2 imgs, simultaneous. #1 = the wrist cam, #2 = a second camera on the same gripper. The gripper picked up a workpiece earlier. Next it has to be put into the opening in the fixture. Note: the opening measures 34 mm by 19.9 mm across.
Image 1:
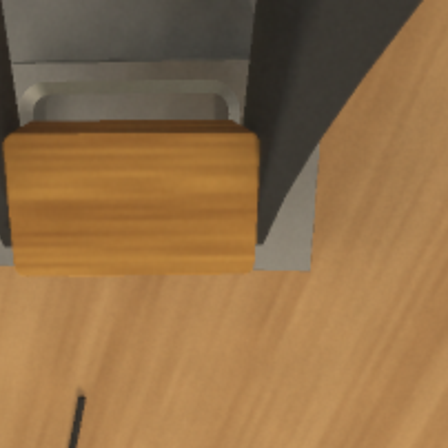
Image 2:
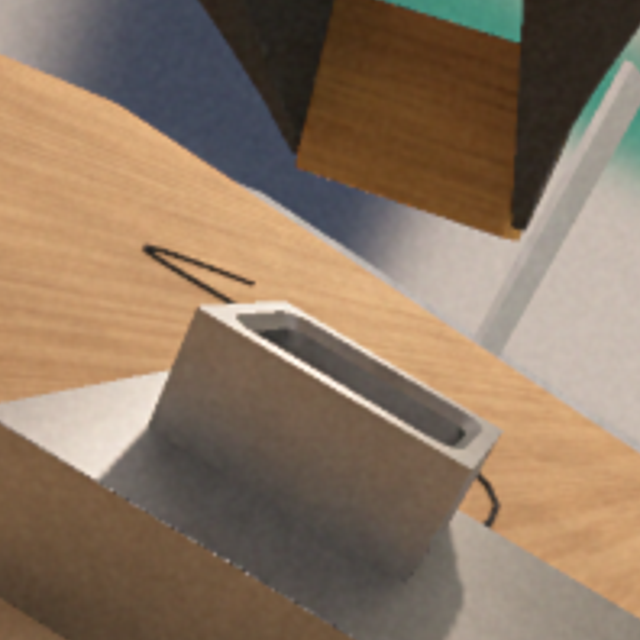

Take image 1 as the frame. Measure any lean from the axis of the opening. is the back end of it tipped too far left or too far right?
right
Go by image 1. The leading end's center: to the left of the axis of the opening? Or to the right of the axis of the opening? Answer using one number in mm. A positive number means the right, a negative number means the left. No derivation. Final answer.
5
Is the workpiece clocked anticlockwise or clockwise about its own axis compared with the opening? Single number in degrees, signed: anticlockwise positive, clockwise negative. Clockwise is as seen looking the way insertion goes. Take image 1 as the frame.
-1
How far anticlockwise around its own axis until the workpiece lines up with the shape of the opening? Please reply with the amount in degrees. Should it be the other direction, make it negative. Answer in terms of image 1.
1
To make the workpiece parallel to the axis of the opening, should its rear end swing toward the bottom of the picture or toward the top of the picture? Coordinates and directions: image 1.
Down
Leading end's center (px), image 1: x=133, y=182
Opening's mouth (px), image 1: x=128, y=159
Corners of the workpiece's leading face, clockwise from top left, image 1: x=23, y=120, x=239, y=119, x=234, y=240, x=33, y=242
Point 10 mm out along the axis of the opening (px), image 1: x=117, y=168
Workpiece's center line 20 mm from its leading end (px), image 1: x=133, y=203
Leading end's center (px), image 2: x=411, y=206
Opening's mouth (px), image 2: x=366, y=375
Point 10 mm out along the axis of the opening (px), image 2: x=396, y=316
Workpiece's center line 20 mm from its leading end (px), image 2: x=454, y=56
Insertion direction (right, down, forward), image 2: [-0.48, 0.83, 0.30]
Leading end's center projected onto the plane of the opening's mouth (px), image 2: x=337, y=357
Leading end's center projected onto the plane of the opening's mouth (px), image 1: x=158, y=160
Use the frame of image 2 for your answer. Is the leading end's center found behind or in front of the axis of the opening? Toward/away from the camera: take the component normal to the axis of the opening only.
Behind
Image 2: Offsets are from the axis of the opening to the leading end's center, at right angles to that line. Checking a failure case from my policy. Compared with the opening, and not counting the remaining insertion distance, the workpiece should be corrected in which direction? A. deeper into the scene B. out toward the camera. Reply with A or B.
B
